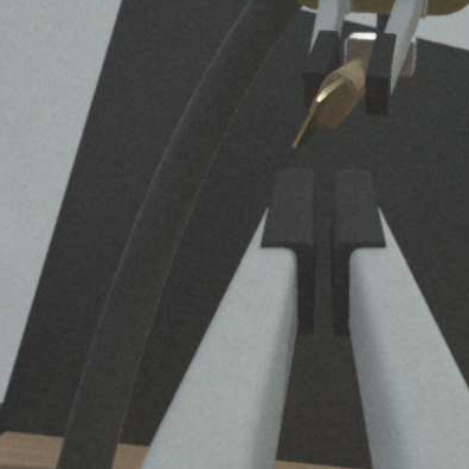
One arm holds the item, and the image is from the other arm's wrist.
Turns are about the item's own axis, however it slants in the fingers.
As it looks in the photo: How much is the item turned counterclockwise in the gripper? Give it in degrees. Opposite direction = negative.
-26
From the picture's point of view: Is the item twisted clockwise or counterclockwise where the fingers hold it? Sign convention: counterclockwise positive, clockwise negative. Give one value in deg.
-26
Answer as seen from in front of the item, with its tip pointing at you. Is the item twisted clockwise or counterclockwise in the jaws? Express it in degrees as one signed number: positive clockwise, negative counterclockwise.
26
